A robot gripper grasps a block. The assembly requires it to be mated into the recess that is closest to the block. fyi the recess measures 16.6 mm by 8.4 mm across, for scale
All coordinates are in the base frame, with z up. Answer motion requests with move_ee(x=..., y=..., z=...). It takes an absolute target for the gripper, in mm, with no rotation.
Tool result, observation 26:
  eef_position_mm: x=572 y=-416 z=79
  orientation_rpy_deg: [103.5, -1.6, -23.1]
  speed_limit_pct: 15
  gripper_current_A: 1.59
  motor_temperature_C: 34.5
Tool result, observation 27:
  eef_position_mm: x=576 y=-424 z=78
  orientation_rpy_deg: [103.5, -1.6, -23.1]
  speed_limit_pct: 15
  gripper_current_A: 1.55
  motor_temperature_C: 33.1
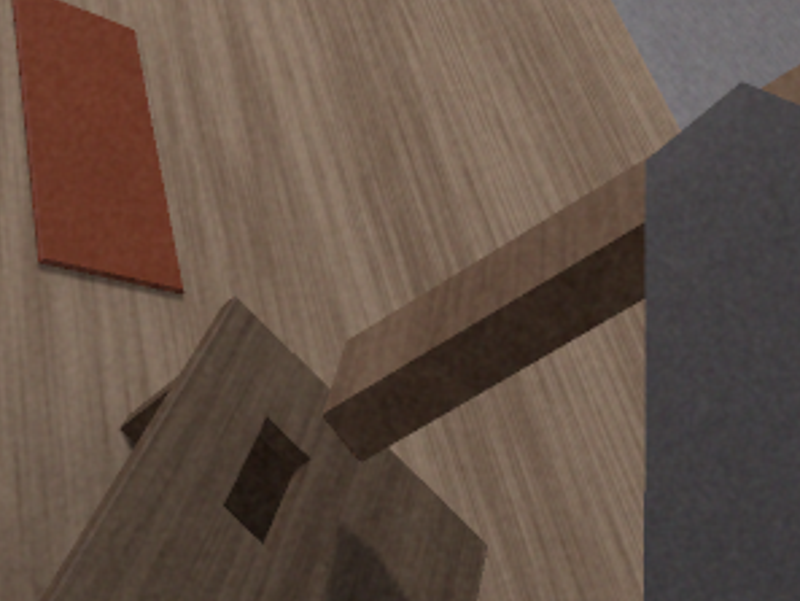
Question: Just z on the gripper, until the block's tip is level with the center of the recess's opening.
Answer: move_ee(x=576, y=-424, z=63)
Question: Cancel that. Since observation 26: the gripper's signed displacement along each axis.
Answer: x=4 y=-8 z=-1
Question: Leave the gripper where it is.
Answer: move_ee(x=576, y=-424, z=78)
